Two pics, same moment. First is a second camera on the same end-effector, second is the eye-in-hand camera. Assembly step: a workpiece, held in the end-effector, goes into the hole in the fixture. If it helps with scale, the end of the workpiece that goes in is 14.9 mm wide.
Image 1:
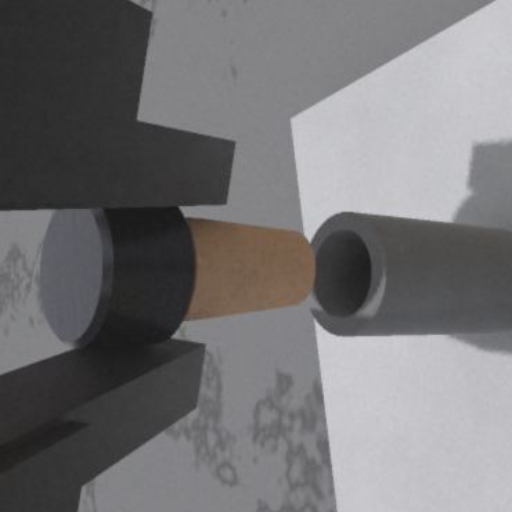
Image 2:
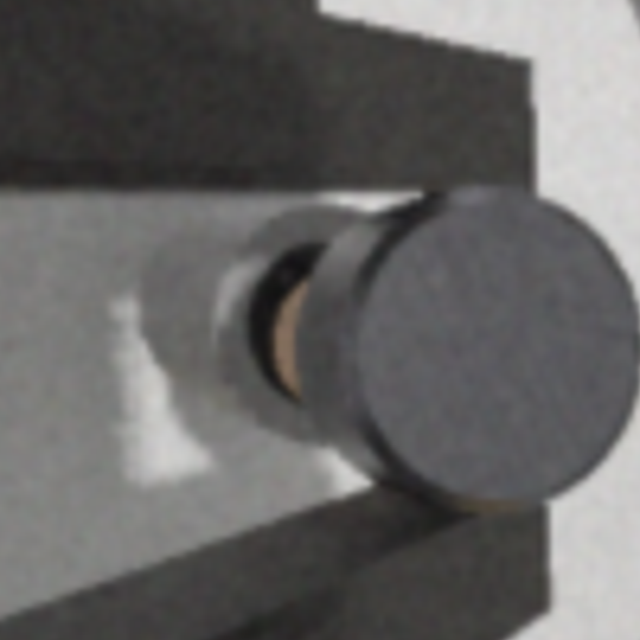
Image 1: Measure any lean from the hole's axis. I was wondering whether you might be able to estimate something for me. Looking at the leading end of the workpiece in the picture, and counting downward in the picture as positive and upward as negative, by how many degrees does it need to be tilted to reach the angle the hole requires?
+2.4°
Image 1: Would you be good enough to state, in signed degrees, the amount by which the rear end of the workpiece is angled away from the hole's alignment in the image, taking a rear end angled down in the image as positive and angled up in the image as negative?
+2.4°
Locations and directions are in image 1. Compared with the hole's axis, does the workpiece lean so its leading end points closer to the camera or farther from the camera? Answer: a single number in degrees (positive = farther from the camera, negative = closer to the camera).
-0.5
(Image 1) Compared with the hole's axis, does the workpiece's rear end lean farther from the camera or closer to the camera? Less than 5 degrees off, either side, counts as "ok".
ok
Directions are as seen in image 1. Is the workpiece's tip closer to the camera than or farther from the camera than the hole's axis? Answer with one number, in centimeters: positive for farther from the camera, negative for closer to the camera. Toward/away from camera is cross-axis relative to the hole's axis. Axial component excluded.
-0.21
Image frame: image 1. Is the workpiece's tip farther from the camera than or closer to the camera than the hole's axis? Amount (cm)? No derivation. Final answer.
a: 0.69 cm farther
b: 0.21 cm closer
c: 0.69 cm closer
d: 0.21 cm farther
b
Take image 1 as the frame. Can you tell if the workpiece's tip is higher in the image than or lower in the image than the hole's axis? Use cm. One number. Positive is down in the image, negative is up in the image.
-0.05
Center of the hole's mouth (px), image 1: [341, 273]
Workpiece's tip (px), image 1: [292, 268]
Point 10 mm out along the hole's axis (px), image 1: [295, 271]
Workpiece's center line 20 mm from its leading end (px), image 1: [182, 268]
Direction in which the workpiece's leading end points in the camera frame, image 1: [0.72, 0.07, 0.69]
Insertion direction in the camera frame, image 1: [0.72, 0.12, 0.69]
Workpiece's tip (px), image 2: [346, 343]
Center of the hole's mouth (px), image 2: [330, 325]
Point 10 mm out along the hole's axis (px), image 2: [361, 331]
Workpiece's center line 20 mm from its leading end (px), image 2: [420, 346]
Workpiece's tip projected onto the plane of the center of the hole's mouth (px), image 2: [309, 334]
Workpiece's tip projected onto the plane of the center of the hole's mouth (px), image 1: [349, 271]
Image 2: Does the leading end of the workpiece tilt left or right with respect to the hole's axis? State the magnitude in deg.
0.1 degrees left
